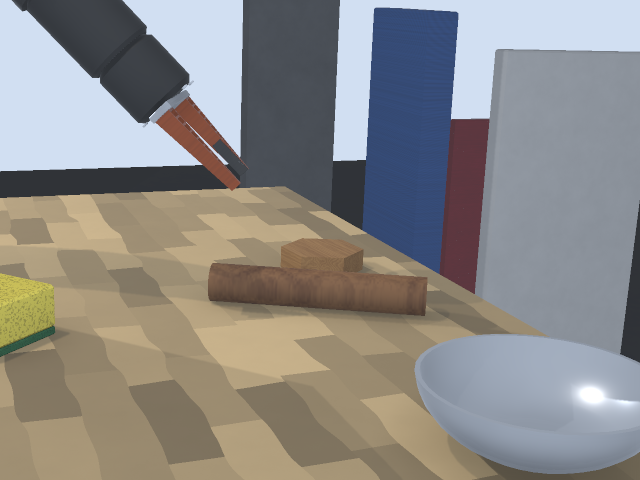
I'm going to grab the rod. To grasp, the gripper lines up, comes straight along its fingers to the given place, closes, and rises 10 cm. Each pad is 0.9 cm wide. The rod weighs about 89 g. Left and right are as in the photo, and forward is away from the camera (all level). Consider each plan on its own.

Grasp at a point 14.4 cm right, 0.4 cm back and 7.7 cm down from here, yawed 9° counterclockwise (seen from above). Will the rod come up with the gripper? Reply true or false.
false

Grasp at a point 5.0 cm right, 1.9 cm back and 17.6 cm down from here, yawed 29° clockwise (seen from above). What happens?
A finger hits the table on the way in.

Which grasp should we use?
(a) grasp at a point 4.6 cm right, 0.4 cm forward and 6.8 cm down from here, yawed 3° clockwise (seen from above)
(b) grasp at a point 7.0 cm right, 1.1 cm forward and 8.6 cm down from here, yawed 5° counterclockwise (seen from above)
(b)

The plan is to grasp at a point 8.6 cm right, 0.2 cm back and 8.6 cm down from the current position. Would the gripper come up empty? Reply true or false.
false

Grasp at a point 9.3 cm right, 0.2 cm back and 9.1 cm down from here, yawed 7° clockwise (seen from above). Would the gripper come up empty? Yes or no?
No

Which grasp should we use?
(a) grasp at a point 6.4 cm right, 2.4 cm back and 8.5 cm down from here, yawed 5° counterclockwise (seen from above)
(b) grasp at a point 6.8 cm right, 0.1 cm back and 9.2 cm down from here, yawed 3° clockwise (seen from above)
(b)
